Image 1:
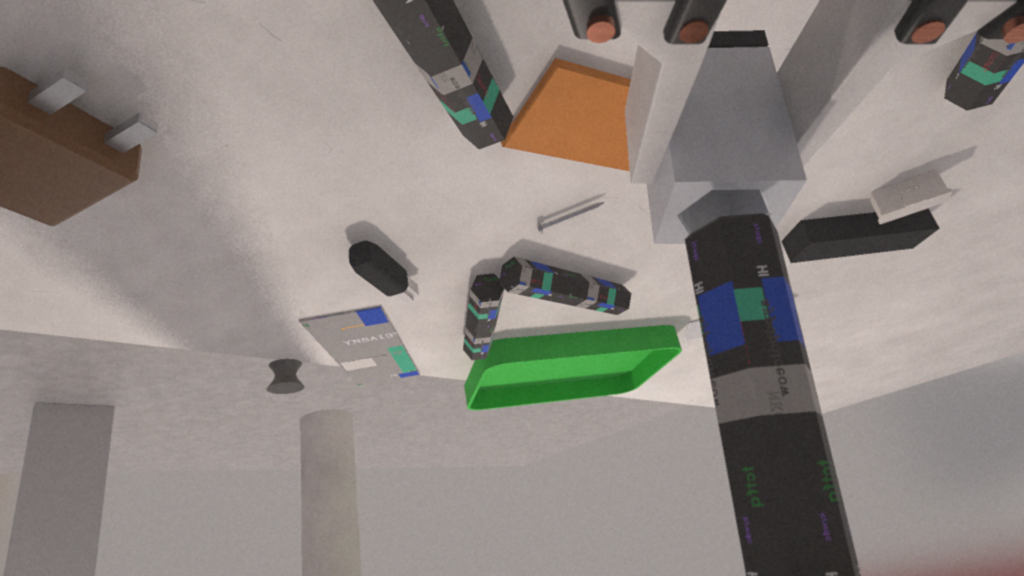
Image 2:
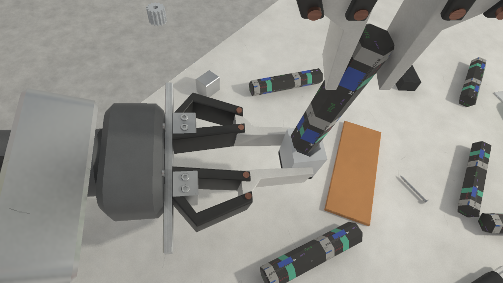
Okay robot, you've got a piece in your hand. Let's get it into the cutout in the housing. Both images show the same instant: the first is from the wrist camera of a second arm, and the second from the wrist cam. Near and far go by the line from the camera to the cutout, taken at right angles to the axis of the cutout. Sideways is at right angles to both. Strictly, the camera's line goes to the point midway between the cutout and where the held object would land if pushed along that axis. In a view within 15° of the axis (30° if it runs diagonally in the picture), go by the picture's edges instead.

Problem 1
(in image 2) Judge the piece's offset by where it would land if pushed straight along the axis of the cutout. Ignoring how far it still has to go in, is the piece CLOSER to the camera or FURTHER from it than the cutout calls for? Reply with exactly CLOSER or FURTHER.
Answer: CLOSER
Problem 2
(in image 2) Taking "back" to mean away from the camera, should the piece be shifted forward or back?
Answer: back
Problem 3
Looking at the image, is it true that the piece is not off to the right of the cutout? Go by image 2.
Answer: Yes
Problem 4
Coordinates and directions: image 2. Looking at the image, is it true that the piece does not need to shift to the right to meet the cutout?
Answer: No
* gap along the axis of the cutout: 0.75 cm
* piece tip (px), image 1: [730, 230]
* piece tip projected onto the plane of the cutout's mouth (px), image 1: [724, 202]
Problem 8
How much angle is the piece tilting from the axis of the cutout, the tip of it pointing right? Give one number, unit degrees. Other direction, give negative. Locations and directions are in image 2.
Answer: -4
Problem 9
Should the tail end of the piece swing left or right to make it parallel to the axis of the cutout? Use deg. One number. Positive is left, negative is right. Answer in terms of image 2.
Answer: 4
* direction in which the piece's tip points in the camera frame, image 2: [-0.19, 0.49, 0.85]
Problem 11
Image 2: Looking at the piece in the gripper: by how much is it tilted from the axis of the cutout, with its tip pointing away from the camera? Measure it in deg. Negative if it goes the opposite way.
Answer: -8
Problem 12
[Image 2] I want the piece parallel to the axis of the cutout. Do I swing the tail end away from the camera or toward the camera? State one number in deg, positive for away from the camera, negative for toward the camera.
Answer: -8
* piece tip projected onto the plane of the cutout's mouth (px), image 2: [300, 146]
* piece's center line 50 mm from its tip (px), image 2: [333, 98]
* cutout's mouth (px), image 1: [724, 214]
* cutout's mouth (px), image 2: [306, 143]
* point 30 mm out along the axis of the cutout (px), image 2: [318, 124]
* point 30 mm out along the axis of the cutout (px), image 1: [748, 336]
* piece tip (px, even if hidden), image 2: [303, 141]
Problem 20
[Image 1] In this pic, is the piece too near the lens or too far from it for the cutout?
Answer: Too near
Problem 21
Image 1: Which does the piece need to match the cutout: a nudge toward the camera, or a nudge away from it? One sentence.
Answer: It needs a nudge away from the camera.
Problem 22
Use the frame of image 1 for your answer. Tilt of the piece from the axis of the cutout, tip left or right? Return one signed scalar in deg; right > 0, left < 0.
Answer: -1
